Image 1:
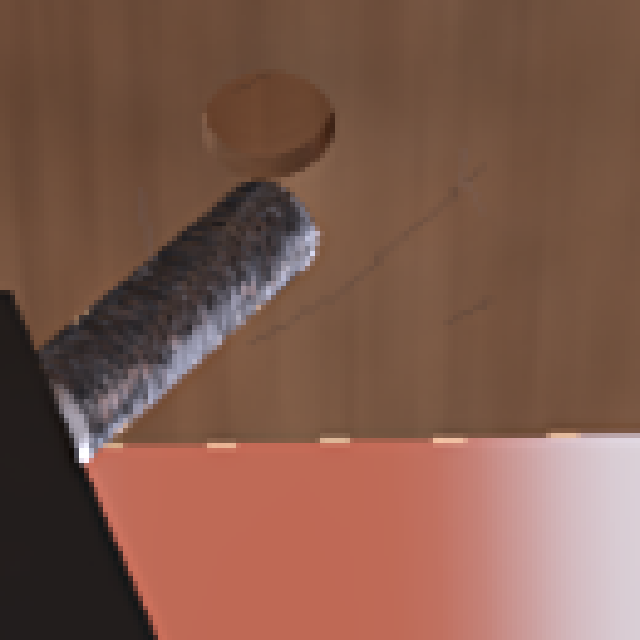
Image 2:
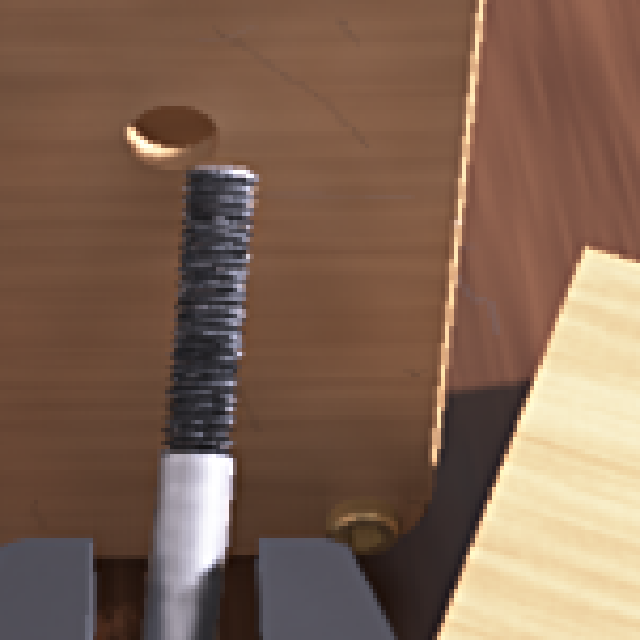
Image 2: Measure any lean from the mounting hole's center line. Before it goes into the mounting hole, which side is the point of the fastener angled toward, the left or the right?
It's angled toward the right.
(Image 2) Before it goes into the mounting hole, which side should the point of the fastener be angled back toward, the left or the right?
It should be angled back toward the left.
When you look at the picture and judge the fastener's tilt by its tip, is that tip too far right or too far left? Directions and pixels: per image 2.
The tip is too far right.
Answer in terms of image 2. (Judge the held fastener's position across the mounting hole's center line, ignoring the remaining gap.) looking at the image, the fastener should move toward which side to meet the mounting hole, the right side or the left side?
the left side
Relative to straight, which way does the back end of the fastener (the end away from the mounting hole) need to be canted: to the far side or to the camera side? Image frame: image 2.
Camera side
